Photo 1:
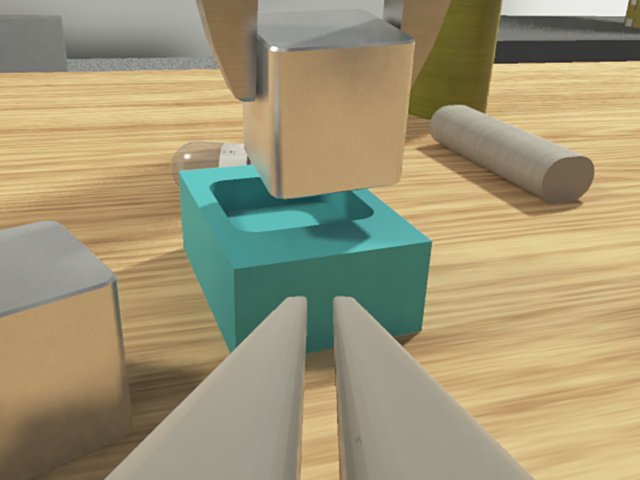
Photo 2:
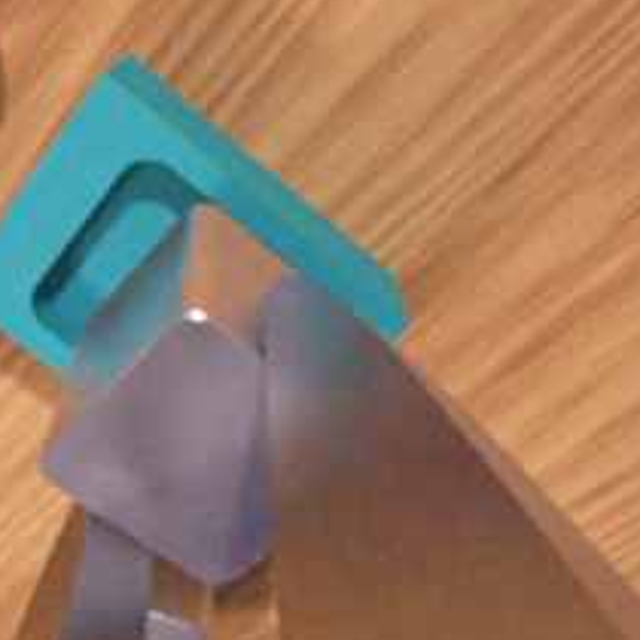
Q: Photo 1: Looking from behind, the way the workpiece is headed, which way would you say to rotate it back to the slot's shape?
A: Counterclockwise.
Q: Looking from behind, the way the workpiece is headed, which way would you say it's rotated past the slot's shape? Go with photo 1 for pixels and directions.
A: Clockwise.
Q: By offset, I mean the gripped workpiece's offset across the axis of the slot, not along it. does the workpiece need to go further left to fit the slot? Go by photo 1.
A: yes
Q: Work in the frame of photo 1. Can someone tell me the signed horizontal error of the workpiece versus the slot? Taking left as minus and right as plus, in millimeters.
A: +10.7 mm
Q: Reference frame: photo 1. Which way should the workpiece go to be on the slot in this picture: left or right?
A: left
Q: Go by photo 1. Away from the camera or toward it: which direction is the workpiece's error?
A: Toward the camera.
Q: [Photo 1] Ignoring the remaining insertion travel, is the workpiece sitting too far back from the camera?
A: No.
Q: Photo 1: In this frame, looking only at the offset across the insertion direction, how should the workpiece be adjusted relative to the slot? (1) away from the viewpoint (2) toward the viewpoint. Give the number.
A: 1
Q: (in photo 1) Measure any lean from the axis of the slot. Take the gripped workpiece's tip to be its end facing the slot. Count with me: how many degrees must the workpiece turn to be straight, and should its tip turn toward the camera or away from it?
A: 6 degrees, toward the camera.
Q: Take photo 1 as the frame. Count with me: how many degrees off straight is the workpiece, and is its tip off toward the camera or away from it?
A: 6 degrees, away from the camera.
